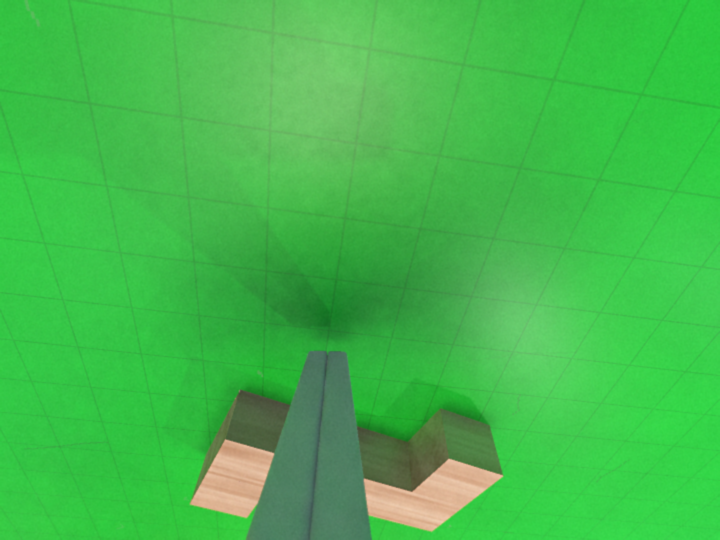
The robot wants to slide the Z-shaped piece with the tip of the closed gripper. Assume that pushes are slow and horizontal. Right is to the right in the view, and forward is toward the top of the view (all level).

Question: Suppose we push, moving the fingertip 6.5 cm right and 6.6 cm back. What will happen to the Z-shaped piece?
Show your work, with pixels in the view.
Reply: The push goes from [327, 357] to [489, 469].
In the view, it goes mostly right.
The center of mass is at [341, 464].
The push's line passes above the center of mass.
Pushing right, above the center of mass, turns it clockwise.
Answer: It slides, and turns clockwise by about 30° (seen from above).
